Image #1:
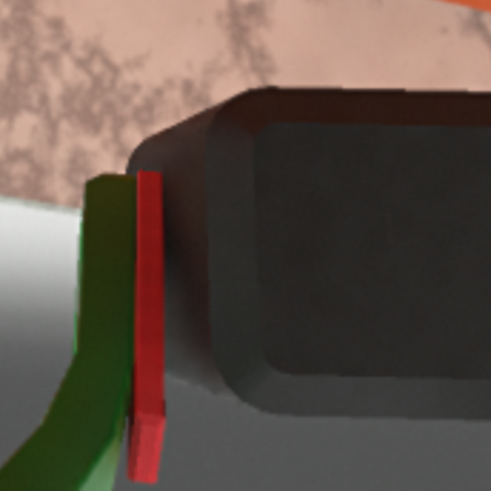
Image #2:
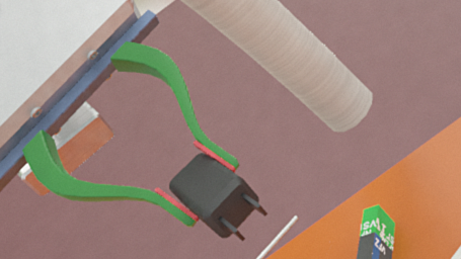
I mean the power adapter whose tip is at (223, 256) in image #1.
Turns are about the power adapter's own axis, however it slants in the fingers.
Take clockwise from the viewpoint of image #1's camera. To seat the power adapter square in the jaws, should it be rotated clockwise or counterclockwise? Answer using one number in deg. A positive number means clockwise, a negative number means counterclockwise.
+5
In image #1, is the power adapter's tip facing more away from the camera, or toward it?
away
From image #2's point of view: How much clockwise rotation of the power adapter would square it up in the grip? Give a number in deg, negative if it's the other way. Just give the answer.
-5
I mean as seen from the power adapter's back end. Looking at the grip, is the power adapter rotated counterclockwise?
yes
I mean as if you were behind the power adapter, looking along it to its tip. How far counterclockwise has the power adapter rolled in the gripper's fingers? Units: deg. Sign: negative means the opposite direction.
+5
